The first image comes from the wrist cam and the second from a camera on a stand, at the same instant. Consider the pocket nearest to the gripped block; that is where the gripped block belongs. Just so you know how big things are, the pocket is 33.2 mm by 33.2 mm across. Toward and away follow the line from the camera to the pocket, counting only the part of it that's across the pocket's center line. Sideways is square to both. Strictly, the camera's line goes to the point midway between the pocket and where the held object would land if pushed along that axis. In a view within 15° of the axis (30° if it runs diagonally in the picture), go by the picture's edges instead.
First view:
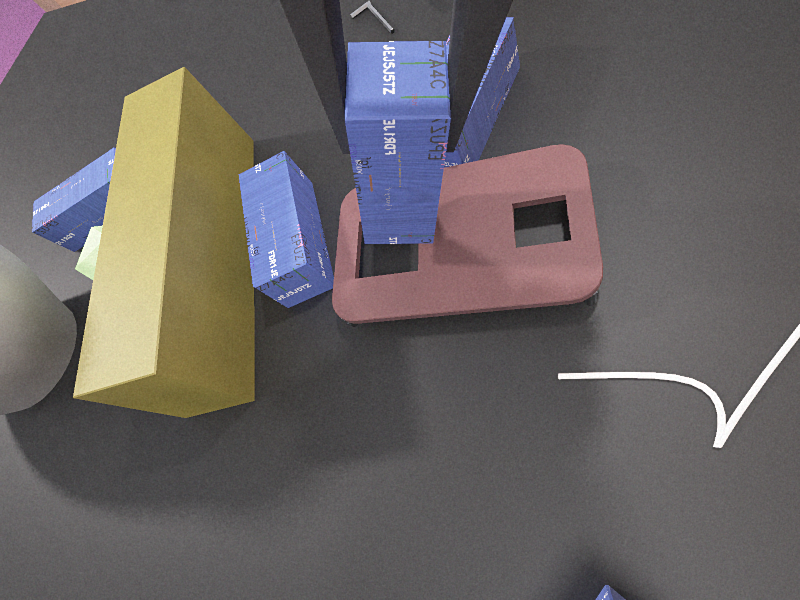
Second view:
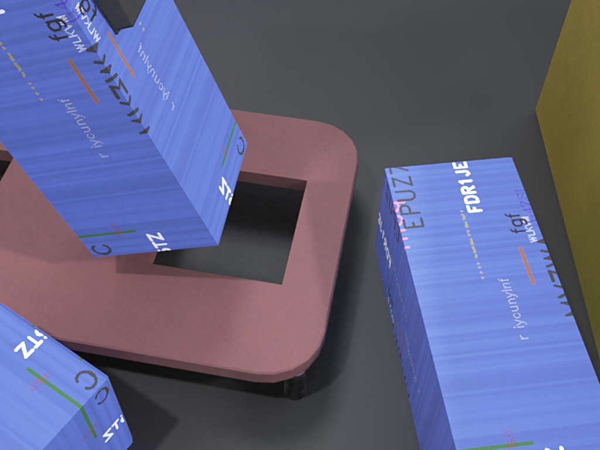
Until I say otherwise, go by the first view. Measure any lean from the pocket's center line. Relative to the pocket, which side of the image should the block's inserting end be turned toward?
Right
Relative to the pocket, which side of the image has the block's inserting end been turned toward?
Left
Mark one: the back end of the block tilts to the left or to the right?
right
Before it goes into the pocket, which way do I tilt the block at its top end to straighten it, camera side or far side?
Far side
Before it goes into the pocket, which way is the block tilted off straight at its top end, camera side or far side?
Camera side
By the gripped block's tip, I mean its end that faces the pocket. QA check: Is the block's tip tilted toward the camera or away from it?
The tip is tilted 12° away from the camera.
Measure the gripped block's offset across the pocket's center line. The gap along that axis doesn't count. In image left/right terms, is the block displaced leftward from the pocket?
No
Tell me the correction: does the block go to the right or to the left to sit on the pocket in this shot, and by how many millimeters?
To the left, 13.0 millimeters
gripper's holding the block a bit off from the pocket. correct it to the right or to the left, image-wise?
to the left
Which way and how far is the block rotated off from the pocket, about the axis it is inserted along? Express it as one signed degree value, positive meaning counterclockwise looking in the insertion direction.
+2°
